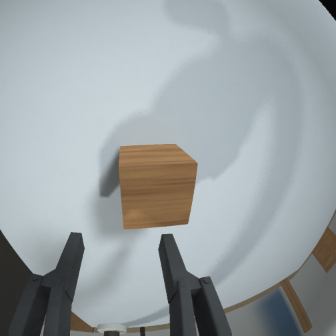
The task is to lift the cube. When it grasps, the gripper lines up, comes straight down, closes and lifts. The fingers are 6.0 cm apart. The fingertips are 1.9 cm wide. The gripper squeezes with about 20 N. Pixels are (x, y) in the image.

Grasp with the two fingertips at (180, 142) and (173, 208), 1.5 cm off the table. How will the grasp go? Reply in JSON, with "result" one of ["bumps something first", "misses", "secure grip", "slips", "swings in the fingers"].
{"result": "secure grip"}
